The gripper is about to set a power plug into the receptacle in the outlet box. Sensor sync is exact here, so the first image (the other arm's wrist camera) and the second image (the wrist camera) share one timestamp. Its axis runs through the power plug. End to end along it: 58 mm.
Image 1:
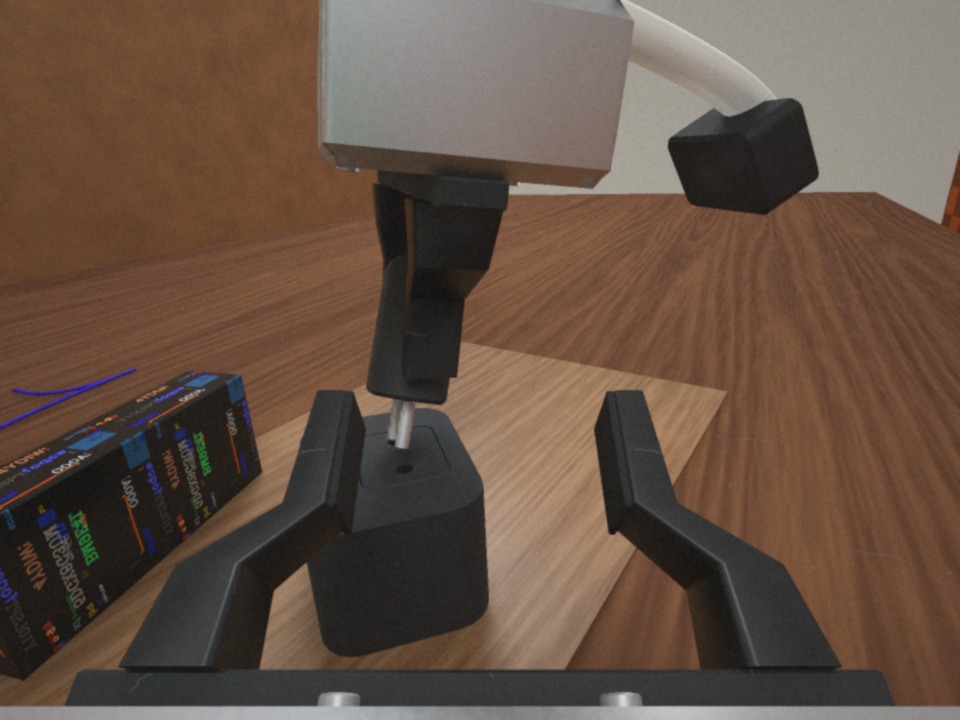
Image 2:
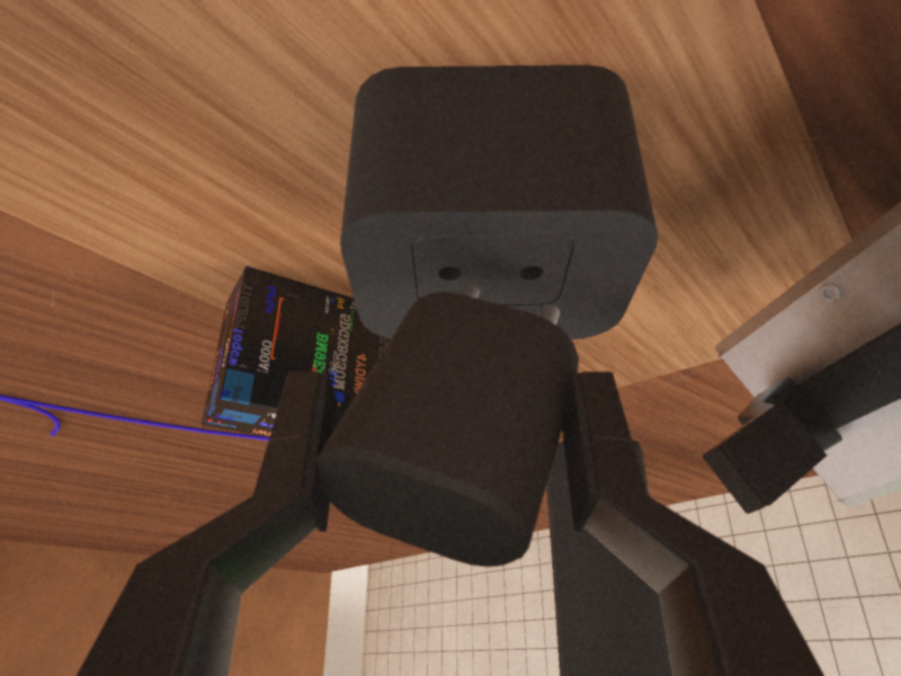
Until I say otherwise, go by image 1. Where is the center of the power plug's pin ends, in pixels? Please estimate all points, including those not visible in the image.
(396, 444)

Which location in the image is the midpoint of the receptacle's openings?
(400, 454)

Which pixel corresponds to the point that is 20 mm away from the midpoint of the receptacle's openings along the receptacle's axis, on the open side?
(394, 401)

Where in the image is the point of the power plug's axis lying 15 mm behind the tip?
(404, 398)

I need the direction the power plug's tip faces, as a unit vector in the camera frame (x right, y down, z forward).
[-0.15, 0.99, -0.05]

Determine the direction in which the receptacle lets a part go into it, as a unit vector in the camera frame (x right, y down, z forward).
[0.04, 0.93, 0.36]

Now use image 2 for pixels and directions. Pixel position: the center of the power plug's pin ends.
(510, 299)

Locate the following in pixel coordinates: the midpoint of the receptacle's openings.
(490, 273)

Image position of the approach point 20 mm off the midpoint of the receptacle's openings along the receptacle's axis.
(493, 349)

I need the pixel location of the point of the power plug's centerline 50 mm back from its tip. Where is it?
(433, 473)

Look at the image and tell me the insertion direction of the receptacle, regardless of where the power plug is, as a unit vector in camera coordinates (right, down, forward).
[0.00, -0.88, 0.48]

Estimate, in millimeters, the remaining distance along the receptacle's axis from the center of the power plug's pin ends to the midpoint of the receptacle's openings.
6.5 mm

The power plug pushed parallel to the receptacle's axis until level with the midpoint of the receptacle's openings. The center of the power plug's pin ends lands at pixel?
(508, 276)

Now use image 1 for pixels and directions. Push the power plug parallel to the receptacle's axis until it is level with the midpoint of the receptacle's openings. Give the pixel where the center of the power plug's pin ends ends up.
(398, 461)

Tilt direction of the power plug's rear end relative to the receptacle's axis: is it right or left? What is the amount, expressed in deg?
Right, 15°

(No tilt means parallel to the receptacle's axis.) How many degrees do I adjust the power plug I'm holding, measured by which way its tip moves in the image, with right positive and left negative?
15°

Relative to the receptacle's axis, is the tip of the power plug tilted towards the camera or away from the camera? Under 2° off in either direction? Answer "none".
Towards

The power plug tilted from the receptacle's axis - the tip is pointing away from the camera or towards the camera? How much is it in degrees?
Towards, 22°

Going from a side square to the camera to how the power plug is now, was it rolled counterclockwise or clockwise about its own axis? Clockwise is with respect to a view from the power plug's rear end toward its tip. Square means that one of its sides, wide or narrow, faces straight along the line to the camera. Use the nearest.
Counterclockwise

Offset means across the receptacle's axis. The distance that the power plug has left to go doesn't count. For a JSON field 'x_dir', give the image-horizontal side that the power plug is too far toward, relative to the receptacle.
left

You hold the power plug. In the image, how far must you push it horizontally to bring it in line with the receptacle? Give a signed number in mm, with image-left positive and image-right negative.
-0.7 mm

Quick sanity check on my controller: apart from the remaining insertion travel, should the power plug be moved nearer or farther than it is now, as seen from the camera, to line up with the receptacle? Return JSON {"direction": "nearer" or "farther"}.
{"direction": "farther"}

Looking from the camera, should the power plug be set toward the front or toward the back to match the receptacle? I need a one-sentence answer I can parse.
It should be set toward the back.
